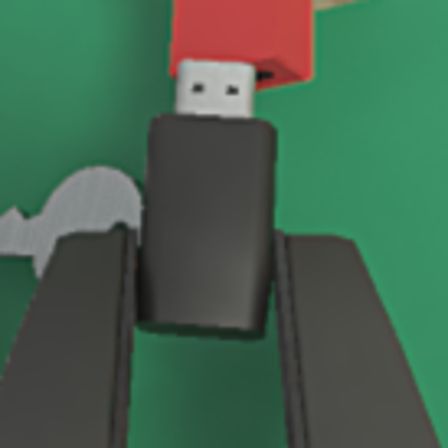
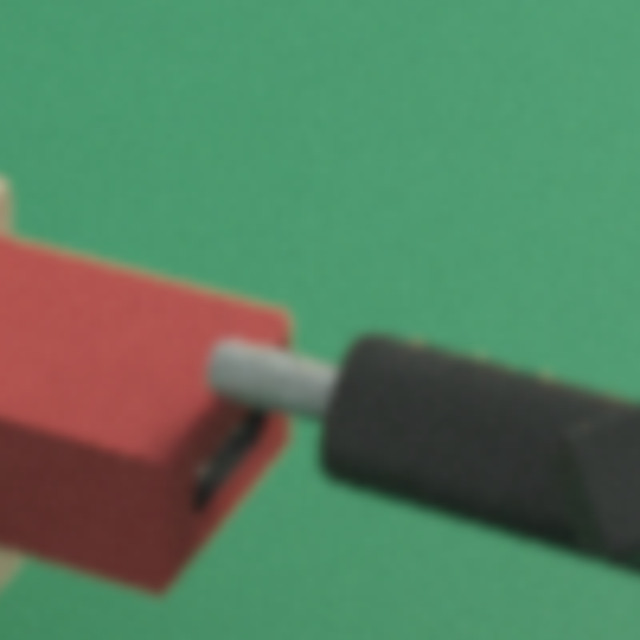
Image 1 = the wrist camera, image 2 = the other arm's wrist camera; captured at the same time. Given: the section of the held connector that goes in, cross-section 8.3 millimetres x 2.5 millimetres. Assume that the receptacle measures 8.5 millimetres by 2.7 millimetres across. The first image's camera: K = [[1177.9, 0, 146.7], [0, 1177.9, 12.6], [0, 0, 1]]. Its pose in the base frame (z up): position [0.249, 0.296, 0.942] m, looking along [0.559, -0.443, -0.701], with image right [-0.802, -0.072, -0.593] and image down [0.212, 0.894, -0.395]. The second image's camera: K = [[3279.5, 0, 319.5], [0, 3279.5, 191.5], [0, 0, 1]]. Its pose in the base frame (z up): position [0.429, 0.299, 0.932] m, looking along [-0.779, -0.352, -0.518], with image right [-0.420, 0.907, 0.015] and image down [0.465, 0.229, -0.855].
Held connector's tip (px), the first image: (217, 65)
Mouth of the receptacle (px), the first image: (240, 79)
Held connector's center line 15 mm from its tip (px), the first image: (208, 199)
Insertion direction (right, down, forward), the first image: [0.07, -0.89, 0.44]
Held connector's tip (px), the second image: (237, 369)
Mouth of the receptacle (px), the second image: (232, 454)
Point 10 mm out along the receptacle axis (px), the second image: (426, 510)
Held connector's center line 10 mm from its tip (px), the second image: (433, 426)
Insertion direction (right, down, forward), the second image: [-0.91, -0.23, 0.35]
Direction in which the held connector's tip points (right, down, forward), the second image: [-0.90, -0.24, 0.36]
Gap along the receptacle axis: 0.2 mm
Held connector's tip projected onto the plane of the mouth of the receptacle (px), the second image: (233, 368)
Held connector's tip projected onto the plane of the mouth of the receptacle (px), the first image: (217, 63)

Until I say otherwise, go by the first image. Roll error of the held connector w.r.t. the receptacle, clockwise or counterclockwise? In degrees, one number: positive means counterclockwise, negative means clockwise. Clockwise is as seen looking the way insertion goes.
-35

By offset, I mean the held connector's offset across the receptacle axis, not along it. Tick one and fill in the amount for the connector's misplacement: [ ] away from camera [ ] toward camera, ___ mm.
Toward camera, 4.1 mm

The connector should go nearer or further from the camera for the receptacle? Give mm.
Further, 4.1 mm.

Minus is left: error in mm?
-2.6 mm

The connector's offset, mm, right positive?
-2.6 mm
